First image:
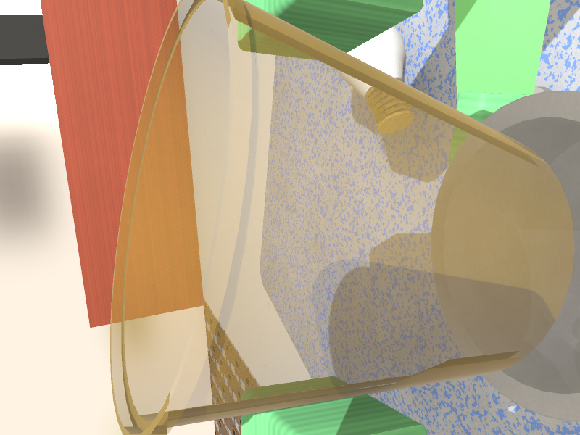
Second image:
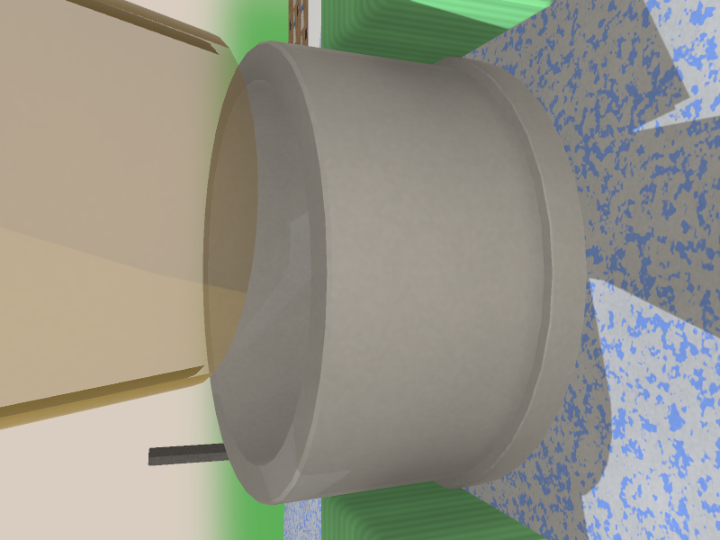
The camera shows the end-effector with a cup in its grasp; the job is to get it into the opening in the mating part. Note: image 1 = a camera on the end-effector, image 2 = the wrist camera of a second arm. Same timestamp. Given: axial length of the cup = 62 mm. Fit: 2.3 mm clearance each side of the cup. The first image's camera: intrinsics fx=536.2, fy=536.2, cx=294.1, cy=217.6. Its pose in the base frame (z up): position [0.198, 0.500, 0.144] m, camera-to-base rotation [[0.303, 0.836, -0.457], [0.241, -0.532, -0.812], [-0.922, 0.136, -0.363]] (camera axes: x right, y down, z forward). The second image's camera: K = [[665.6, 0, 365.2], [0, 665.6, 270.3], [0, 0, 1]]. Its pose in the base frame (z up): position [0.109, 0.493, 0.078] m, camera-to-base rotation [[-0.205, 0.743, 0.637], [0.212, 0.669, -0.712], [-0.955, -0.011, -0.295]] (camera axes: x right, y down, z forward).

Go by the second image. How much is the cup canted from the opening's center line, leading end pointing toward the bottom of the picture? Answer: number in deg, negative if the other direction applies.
1
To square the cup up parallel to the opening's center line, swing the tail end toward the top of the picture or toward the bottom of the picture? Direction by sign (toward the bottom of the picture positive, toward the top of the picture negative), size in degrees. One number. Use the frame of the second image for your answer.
1
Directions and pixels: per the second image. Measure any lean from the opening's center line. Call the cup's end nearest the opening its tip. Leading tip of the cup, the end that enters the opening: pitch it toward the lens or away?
Toward the lens
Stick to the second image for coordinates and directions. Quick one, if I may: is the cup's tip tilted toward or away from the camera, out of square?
Away
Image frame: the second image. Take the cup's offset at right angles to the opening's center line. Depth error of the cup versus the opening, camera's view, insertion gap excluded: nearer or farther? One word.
farther
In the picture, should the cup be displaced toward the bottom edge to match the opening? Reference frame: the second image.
Yes
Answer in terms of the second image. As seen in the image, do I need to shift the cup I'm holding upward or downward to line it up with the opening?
downward
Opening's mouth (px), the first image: (531, 253)
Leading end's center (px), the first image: (467, 252)
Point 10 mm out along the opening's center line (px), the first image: (491, 255)
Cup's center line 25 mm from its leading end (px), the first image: (362, 236)
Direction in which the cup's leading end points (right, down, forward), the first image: [0.89, 0.15, 0.43]
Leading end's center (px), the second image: (184, 211)
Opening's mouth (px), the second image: (246, 272)
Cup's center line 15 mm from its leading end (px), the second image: (64, 203)
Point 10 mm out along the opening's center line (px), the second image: (170, 272)
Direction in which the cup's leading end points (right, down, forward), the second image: [0.83, 0.01, 0.56]
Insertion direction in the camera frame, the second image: [0.91, 0.00, 0.42]
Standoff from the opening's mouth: 0.0078 m
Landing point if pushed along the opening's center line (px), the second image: (242, 213)
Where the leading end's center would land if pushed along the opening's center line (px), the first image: (497, 251)
